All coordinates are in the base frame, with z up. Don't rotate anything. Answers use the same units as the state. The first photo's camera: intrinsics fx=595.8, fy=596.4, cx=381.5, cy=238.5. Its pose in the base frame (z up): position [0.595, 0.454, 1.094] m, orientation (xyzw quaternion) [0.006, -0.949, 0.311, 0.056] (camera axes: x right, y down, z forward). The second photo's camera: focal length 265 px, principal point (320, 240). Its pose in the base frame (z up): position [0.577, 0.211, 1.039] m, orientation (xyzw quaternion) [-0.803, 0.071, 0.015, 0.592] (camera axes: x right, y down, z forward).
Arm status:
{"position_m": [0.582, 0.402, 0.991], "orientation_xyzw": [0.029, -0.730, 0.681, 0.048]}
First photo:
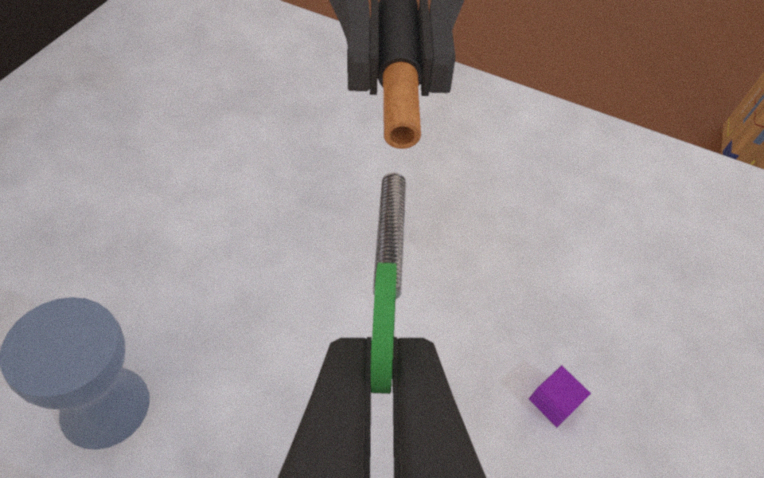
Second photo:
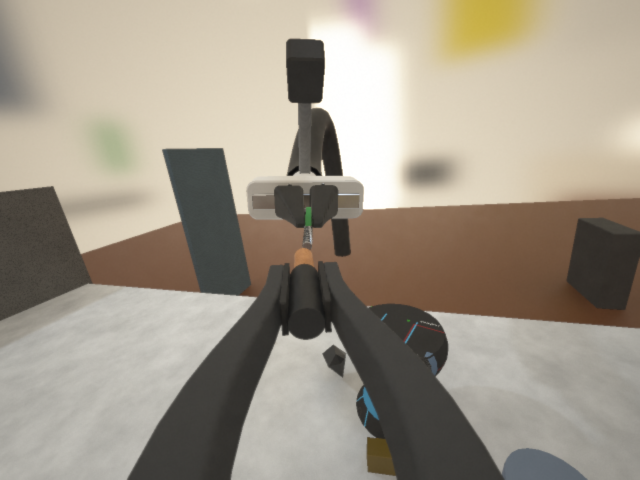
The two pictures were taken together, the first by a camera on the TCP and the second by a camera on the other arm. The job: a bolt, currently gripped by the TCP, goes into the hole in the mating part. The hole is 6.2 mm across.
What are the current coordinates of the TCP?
[0.582, 0.402, 0.991]
